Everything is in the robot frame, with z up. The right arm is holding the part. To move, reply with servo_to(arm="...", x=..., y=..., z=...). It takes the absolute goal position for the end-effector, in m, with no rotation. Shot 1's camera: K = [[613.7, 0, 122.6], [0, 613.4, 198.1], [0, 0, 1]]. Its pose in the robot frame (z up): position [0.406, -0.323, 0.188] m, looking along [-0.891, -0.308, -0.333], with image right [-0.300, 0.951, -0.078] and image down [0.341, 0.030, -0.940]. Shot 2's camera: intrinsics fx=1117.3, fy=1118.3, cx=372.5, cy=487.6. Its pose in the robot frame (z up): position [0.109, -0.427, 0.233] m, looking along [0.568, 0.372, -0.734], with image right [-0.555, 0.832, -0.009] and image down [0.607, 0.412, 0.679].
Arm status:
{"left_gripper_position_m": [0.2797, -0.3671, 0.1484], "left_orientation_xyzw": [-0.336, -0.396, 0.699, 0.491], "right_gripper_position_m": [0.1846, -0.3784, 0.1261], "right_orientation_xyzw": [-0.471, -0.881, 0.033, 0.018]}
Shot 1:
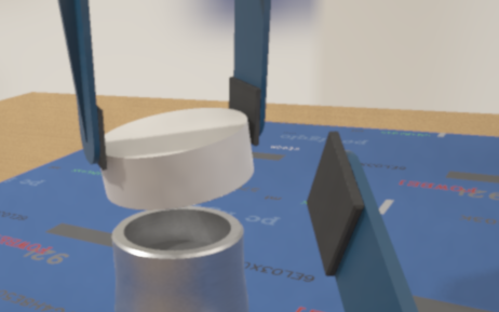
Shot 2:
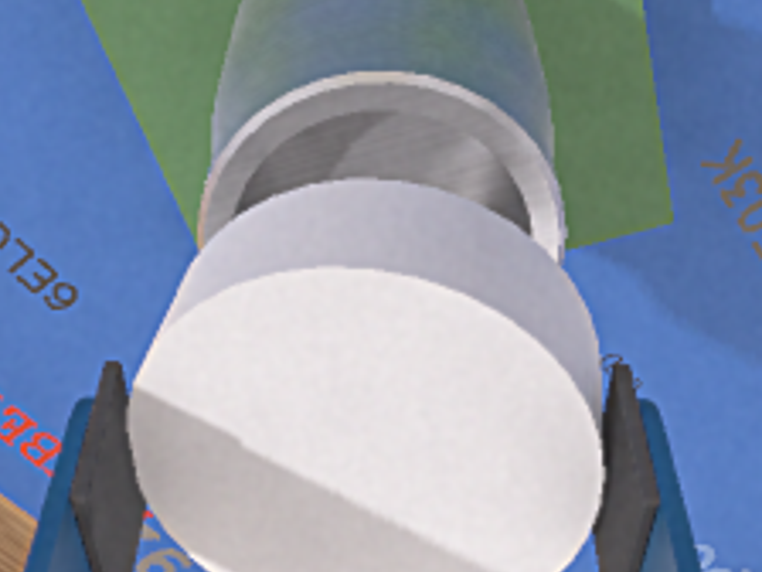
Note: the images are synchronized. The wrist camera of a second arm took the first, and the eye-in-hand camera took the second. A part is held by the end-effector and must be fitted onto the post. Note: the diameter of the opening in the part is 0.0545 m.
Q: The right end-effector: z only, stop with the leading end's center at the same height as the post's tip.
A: servo_to(arm="right", x=0.1846, y=-0.3784, z=0.1036)
